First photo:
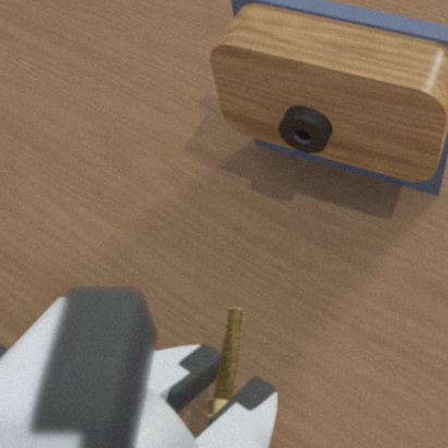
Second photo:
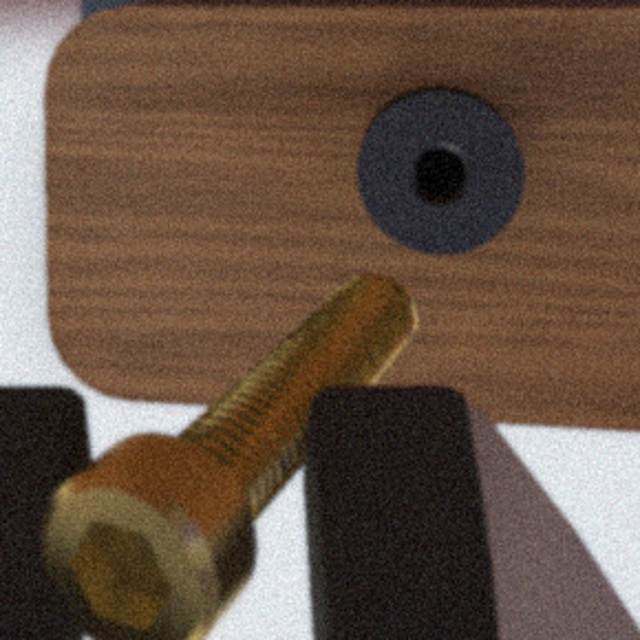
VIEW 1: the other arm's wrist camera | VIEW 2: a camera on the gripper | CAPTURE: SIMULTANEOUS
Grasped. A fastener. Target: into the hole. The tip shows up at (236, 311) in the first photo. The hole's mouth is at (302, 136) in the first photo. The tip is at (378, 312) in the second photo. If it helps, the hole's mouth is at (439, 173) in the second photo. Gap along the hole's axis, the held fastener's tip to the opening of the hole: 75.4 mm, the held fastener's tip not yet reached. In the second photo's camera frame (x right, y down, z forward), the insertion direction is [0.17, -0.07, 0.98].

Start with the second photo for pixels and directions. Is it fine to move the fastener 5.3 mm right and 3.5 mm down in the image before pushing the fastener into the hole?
Not yet. Swing the fastener's back end 17° right and 4° up in the image, pivoting on its tip. Then make that move, and push it straight in.
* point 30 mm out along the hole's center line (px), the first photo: (273, 194)
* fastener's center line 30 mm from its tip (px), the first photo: (221, 402)
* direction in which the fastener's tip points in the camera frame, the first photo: [0.06, -0.71, 0.70]
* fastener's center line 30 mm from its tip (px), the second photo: (177, 516)
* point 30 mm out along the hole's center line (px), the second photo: (443, 224)
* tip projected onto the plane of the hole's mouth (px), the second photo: (398, 145)
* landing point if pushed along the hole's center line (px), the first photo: (314, 145)
